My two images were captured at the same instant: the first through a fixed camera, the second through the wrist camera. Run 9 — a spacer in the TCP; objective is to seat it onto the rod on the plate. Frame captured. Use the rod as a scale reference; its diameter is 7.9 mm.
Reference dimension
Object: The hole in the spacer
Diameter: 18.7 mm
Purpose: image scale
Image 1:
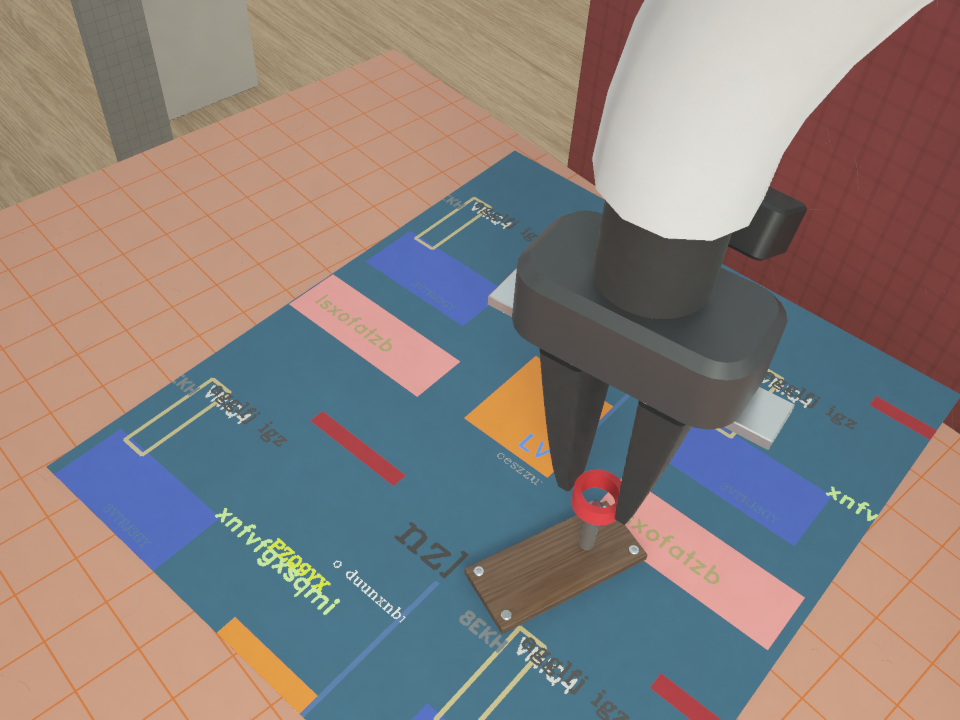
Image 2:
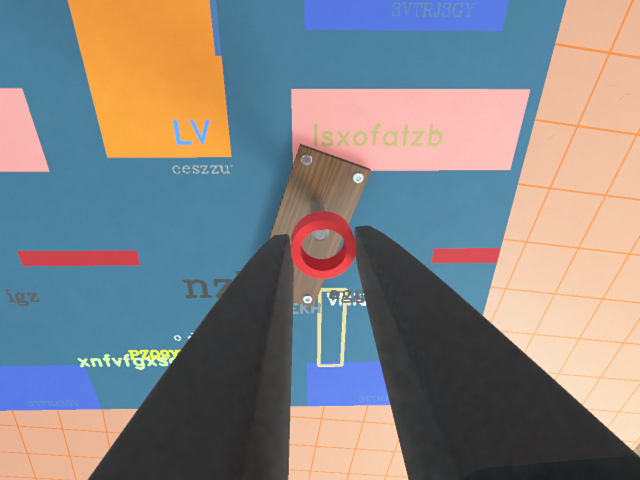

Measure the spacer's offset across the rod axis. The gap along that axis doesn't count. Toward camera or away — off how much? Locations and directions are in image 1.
1.1 mm toward the camera.
